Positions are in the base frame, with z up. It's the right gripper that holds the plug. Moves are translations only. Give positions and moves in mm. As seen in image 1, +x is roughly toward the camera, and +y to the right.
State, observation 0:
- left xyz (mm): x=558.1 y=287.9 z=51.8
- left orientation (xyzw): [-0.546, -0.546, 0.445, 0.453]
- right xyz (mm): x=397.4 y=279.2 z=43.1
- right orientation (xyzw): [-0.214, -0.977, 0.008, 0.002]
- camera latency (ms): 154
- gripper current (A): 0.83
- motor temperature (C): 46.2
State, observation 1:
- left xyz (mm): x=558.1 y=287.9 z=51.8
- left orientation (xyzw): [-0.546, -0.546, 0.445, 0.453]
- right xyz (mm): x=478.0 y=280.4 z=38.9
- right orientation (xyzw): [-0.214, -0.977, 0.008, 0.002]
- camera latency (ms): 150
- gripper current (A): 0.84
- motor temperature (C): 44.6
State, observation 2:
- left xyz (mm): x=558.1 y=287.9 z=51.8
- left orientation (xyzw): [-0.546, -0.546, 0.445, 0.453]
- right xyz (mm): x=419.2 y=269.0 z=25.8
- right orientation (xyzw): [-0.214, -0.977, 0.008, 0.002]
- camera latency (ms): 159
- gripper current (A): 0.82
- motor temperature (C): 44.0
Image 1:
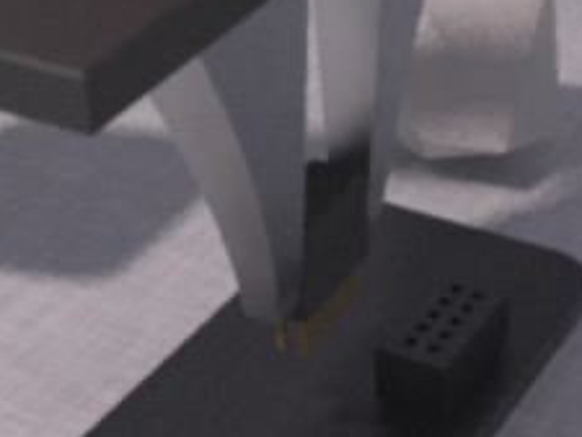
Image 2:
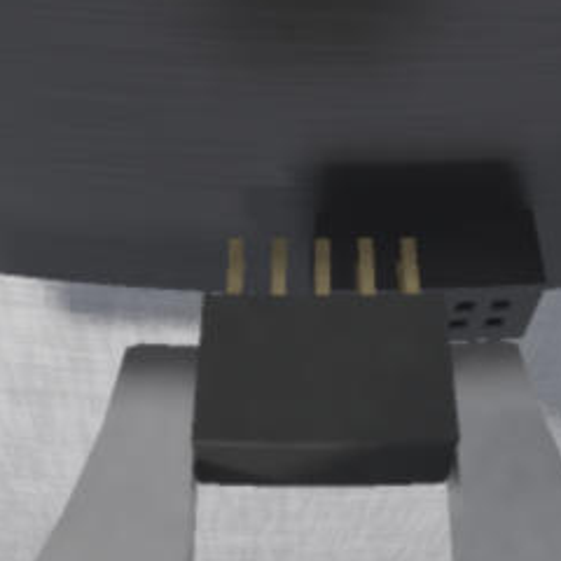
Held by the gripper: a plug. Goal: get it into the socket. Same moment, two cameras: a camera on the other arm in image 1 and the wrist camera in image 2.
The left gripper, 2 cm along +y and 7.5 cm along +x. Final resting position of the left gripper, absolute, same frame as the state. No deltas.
x=633.1 y=307.9 z=51.8

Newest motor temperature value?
44.0 C

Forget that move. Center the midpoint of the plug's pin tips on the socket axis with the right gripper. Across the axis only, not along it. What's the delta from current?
x=-3.3 y=17.5 z=0.0
